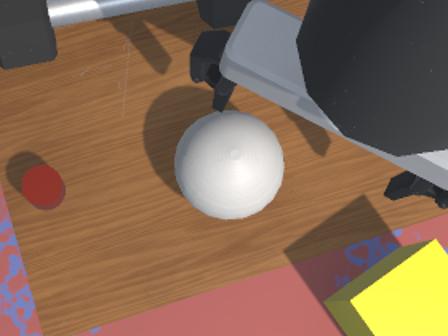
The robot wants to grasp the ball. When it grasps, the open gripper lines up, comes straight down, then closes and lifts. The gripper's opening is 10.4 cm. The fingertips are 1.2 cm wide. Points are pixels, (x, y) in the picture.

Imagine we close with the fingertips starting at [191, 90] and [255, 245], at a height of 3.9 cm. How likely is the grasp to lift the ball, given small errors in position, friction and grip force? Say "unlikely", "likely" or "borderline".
likely
